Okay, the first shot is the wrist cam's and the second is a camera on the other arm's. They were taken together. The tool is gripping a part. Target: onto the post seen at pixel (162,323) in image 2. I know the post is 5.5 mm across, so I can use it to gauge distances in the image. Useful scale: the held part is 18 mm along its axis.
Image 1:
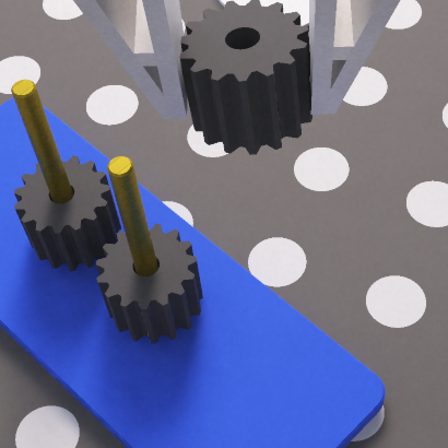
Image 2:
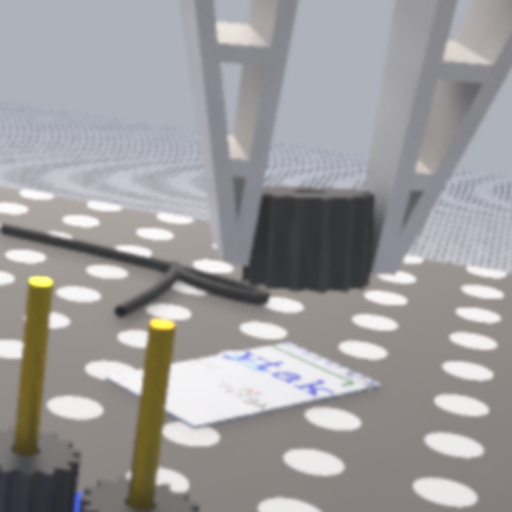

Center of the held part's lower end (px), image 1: [252, 112]
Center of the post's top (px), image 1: [119, 165]
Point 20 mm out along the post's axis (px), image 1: [102, 99]
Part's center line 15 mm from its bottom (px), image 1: [244, 51]
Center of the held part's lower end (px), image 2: [304, 282]
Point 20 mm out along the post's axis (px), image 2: [174, 225]
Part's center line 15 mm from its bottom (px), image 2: [308, 206]
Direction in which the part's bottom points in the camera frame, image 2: [-0.01, 0.98, 0.18]
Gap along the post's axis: 0.009 m
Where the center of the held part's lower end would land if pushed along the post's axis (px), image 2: [298, 324]
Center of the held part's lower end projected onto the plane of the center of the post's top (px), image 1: [254, 140]

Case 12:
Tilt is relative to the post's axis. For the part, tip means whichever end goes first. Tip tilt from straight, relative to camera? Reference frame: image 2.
7° toward the camera.

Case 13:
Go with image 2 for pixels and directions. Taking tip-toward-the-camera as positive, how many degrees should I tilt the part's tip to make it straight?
-7 degrees

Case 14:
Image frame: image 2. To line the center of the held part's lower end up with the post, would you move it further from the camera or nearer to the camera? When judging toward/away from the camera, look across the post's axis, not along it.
Nearer

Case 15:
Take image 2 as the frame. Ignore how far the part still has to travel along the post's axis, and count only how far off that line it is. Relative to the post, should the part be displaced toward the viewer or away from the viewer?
Toward the viewer

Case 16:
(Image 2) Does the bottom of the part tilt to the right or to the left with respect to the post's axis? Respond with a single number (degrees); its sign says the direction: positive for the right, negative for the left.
5

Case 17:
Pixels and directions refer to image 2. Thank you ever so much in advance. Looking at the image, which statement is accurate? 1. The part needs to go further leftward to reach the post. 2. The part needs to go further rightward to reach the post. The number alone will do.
1

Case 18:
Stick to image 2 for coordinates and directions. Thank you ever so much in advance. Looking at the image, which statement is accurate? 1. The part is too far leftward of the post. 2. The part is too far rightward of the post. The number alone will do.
2

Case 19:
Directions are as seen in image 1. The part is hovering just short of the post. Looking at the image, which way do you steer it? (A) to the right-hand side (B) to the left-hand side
B

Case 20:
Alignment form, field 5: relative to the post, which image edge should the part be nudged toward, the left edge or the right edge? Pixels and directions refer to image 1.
Left edge
